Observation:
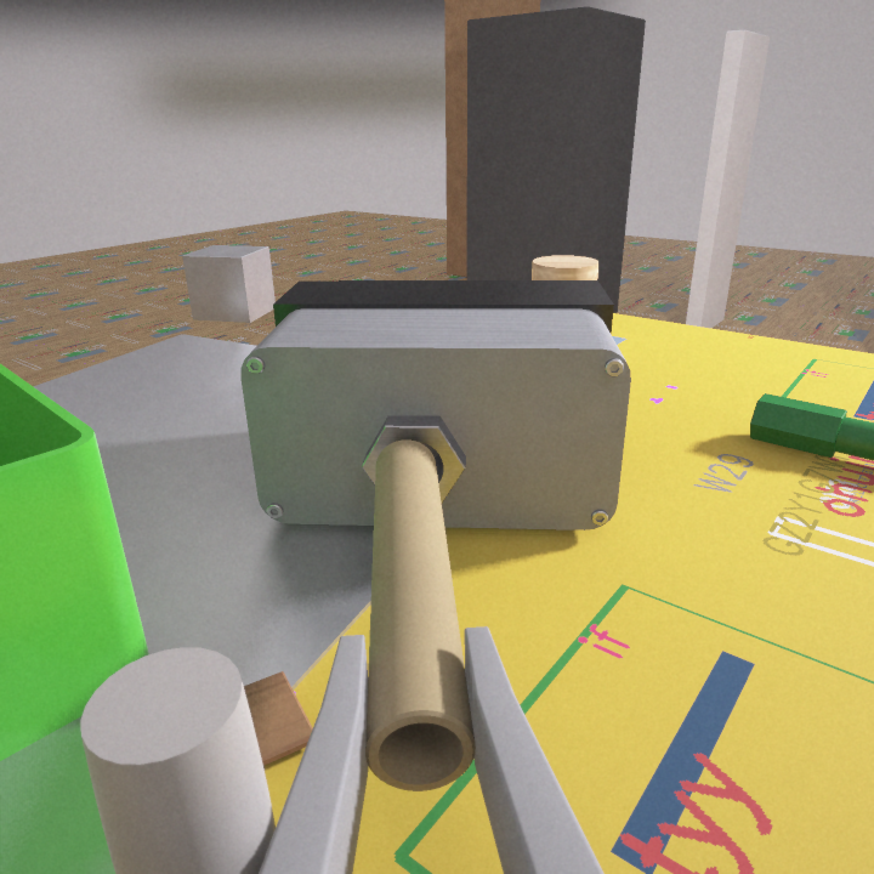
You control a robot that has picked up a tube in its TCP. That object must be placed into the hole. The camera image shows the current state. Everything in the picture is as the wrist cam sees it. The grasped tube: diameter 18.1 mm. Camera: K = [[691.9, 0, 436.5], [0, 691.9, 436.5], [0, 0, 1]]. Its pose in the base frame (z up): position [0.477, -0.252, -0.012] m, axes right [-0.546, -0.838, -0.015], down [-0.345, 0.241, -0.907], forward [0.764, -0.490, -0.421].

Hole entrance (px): (413, 468)
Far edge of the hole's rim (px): (407, 493)
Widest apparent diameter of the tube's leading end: 60 px
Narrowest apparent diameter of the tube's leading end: 53 px
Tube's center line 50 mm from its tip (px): (410, 562)
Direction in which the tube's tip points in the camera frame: [-0.06, -0.41, 0.91]
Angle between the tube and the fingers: 0°
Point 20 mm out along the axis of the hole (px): (406, 500)
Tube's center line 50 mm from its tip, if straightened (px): (383, 564)
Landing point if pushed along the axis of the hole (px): (407, 458)
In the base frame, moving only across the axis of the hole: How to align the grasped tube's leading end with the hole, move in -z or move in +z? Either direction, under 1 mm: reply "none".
-z
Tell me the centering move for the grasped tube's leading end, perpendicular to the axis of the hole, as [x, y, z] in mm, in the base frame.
[-0.9, -1.2, -3.1]
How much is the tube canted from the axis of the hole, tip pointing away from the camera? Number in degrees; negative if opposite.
+2
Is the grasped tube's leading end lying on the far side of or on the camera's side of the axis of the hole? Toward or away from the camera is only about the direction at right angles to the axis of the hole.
Camera's side
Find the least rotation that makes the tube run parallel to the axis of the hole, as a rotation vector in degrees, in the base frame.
[0, -1, -7]
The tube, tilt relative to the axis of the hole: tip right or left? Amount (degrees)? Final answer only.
Left, 7°
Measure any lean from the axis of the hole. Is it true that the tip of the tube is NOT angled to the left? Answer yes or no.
no
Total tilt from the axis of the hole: 7°
